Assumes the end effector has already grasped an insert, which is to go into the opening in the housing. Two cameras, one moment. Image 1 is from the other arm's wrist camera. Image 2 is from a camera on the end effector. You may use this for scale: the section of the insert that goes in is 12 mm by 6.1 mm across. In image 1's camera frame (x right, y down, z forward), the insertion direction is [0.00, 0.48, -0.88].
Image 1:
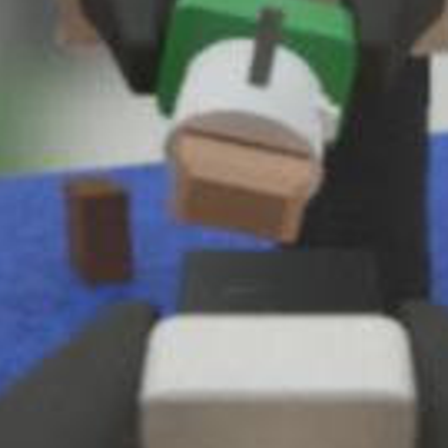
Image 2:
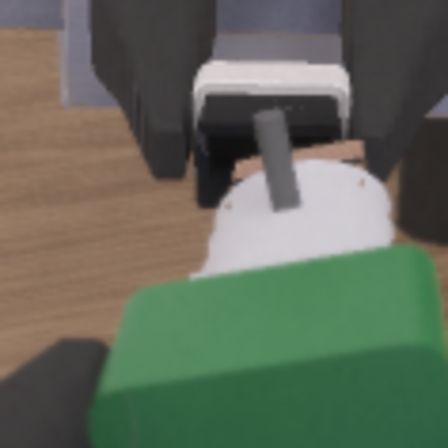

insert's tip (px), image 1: (235, 209)
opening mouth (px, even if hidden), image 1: (278, 300)
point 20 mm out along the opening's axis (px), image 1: (278, 201)
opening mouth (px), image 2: (268, 167)
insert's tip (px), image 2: (305, 171)
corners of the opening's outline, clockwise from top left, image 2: (208, 134), (329, 137), (327, 200), (207, 197)
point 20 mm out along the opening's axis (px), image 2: (263, 226)
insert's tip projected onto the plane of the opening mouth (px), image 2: (305, 140)
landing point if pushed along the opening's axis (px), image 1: (231, 268)
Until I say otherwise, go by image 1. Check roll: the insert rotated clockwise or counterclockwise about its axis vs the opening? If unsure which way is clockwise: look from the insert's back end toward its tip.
counterclockwise
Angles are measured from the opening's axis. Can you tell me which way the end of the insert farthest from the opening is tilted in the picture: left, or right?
Right
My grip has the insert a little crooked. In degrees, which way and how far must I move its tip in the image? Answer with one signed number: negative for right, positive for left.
-2°
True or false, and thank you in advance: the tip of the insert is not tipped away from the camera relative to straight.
True
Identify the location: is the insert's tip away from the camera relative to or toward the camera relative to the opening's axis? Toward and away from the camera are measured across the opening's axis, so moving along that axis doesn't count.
toward
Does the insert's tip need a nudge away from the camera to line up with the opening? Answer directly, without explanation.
yes
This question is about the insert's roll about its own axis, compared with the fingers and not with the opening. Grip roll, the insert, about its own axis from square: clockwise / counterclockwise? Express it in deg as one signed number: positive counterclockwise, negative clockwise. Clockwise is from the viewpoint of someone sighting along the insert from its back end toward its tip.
12
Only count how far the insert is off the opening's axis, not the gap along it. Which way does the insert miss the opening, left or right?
left
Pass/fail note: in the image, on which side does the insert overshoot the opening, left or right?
Left
